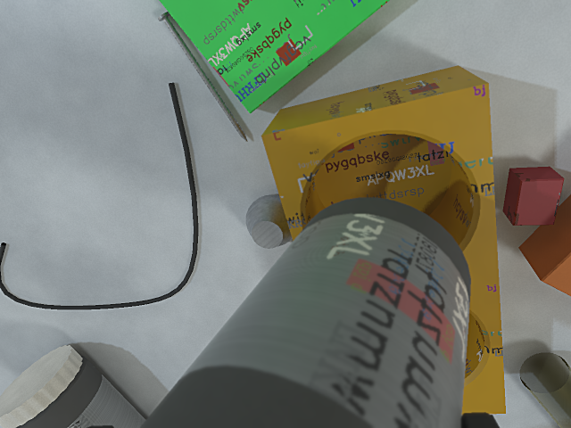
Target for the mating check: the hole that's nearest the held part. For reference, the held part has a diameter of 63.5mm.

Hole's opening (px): (386,215)
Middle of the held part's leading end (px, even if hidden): (377,273)
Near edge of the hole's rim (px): (378,136)
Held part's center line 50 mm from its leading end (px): (334,374)
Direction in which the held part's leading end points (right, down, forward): [0.42, -0.43, 0.80]
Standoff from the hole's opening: 25.6 mm
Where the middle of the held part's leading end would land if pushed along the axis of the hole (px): (374,238)

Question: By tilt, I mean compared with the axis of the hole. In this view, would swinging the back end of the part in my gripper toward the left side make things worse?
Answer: Yes

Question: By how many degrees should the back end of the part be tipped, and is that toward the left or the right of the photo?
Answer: 16°, toward the right.

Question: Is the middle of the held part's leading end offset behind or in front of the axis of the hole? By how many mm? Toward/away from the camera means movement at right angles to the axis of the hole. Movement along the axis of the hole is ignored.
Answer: Behind, 10.2 mm

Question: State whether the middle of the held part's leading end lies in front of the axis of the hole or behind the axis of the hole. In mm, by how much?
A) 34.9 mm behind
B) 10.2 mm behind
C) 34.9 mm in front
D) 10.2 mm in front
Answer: B
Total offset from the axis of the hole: 11.8 mm
